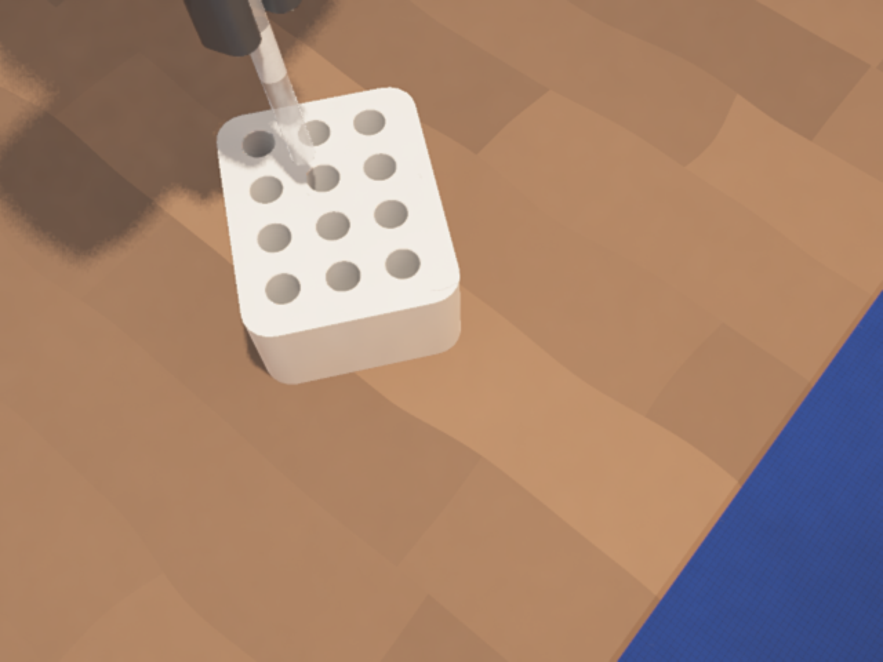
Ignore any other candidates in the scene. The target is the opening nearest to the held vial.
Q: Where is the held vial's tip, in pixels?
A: (304, 156)
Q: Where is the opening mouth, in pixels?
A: (323, 177)
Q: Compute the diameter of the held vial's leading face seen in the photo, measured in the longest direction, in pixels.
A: 22 px
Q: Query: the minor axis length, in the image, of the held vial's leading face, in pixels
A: 15 px
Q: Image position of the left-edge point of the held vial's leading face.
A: (293, 160)
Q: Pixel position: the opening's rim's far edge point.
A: (319, 164)
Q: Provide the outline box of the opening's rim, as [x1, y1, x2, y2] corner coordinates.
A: [306, 164, 340, 191]
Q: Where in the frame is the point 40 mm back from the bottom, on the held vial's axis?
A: (267, 59)
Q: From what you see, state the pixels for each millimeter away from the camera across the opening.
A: 2.4
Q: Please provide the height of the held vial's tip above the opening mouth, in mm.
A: 14.6 mm
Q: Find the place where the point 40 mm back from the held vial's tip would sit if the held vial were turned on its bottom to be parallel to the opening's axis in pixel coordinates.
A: (281, 72)
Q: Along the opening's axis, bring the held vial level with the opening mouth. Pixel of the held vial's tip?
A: (311, 182)
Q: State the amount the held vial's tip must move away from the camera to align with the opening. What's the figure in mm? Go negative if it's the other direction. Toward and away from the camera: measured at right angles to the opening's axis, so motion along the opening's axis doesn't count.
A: 0.8
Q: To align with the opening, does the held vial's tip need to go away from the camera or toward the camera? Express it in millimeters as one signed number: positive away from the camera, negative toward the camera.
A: 0.8
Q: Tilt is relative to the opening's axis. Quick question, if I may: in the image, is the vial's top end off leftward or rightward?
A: It is off 4° leftward.
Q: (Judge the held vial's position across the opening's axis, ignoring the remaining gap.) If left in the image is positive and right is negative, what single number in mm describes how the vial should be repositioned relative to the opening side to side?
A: -4.5 mm
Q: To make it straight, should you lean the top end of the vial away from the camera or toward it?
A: toward
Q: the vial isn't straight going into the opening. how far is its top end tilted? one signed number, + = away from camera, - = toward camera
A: +10°
